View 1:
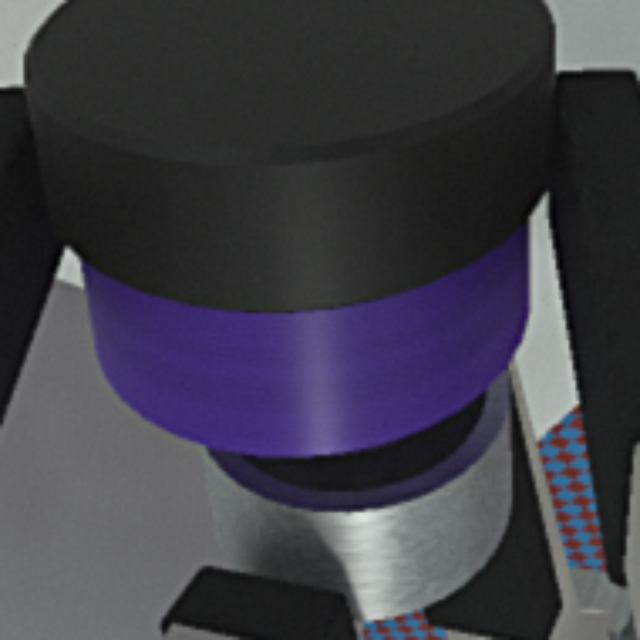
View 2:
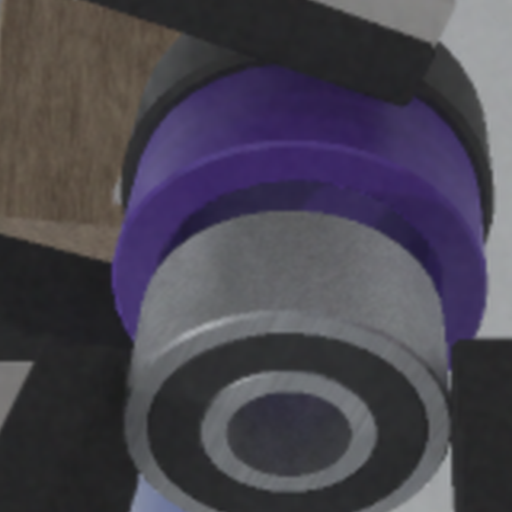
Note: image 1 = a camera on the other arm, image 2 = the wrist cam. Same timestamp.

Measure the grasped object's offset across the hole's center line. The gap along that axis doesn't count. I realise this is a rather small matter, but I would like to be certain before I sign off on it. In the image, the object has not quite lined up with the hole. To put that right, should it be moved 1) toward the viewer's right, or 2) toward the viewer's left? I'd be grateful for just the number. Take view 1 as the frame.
2

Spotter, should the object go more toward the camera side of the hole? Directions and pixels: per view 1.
No

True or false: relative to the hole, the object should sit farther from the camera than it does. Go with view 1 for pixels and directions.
True

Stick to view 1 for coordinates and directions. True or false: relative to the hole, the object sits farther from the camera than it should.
False
